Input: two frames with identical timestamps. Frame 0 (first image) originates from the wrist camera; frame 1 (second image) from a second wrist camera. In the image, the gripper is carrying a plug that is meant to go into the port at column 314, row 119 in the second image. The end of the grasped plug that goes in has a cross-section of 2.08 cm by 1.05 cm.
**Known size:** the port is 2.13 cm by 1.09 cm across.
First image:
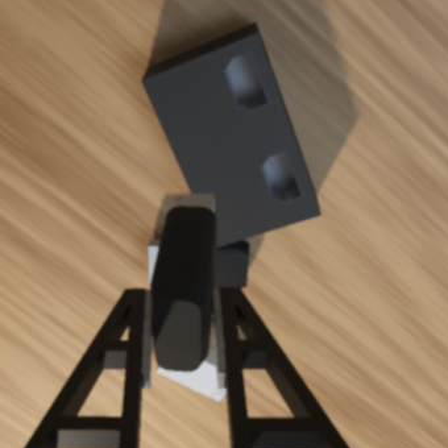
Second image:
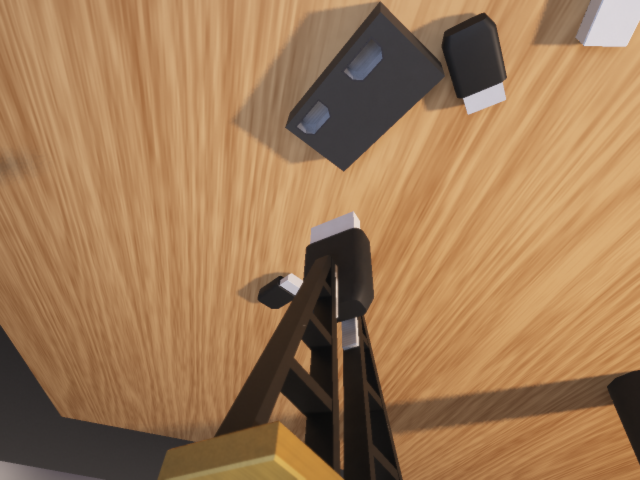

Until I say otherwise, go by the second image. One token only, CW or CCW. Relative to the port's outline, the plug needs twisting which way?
CCW

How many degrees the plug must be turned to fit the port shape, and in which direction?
22° counterclockwise

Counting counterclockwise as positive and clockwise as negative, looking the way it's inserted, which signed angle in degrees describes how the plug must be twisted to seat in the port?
22°

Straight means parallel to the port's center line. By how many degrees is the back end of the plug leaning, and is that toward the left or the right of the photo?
3°, toward the right.

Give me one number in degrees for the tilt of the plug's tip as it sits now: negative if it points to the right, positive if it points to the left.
+3°

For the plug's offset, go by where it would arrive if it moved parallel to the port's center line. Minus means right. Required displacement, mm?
19.7 mm

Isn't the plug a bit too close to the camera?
No

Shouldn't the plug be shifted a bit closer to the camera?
Yes
